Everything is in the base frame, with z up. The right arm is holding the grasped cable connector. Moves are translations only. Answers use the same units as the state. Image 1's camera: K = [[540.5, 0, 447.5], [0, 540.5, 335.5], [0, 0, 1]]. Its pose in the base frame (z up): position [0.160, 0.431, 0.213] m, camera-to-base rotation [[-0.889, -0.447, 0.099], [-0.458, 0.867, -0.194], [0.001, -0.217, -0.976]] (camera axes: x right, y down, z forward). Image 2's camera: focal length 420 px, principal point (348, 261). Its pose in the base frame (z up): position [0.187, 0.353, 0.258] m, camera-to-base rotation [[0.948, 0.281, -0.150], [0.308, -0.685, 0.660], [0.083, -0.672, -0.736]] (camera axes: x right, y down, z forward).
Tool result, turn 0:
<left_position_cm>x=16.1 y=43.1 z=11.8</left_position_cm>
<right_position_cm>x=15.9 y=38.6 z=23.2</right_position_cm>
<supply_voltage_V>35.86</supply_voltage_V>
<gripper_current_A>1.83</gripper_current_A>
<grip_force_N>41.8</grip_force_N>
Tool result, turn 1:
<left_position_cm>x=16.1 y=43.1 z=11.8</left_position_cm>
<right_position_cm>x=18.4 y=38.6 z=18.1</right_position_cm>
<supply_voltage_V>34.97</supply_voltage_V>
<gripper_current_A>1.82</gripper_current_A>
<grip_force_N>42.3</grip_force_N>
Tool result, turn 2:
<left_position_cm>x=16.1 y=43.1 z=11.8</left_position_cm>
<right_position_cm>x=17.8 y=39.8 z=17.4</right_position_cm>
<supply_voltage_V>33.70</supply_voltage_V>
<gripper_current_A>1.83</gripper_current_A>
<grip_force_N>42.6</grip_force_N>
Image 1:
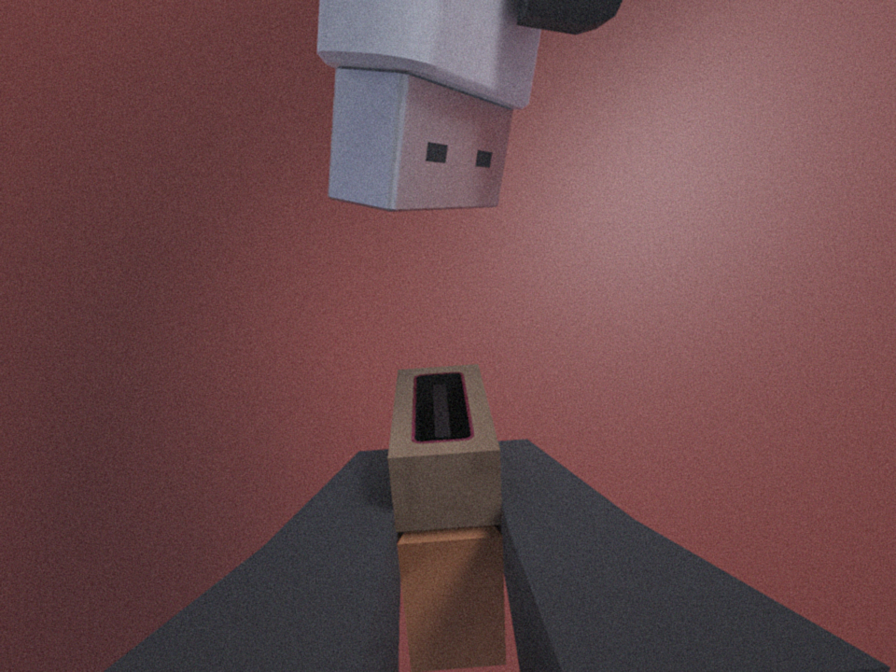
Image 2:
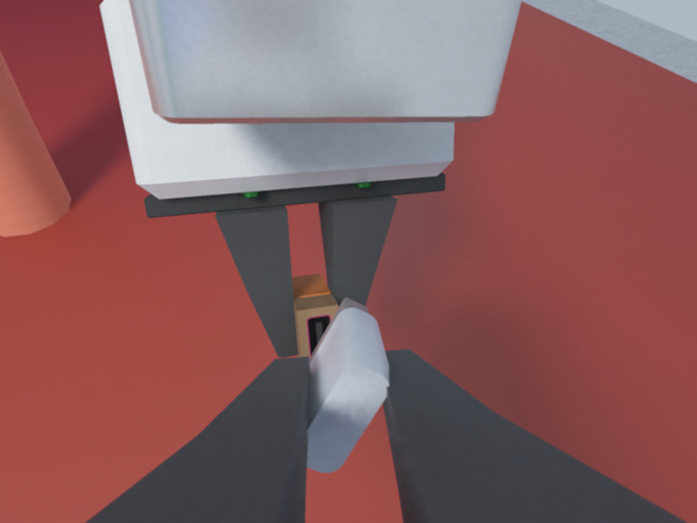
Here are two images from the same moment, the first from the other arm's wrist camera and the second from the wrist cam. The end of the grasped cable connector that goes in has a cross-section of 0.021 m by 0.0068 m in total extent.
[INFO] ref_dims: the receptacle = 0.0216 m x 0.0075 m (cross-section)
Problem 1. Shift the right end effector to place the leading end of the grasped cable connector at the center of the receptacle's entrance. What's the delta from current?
x=-0.9 y=1.4 z=-3.2
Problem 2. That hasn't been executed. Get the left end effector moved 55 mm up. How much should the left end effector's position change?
x=0.0 y=0.0 z=5.5
